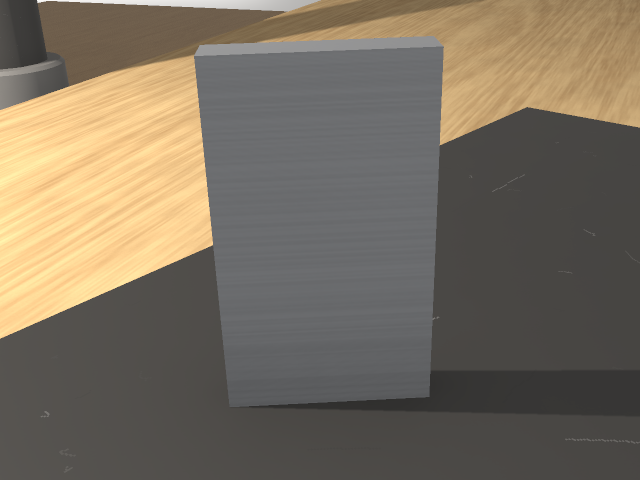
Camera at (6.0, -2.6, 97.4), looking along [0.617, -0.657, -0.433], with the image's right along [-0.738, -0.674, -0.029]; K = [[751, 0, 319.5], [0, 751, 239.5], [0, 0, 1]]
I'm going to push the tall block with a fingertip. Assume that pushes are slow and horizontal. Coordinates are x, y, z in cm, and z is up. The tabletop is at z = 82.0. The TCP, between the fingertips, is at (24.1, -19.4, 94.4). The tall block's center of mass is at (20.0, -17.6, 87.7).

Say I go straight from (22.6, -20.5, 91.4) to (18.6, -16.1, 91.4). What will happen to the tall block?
It starts to tip over.

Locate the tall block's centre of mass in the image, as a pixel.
(323, 235)
